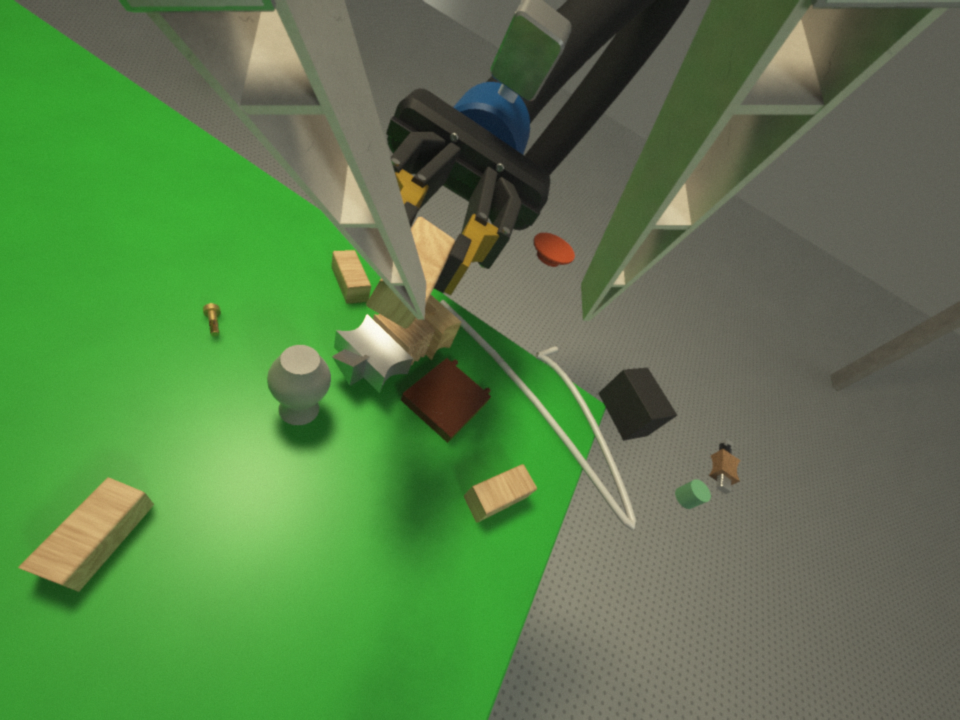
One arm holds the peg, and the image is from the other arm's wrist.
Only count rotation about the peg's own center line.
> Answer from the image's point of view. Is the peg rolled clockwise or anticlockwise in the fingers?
clockwise
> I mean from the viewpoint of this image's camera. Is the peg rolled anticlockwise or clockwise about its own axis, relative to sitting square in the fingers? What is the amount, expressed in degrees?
clockwise, 5°
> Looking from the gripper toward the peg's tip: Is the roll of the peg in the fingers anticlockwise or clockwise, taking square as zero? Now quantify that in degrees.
anticlockwise, 5°
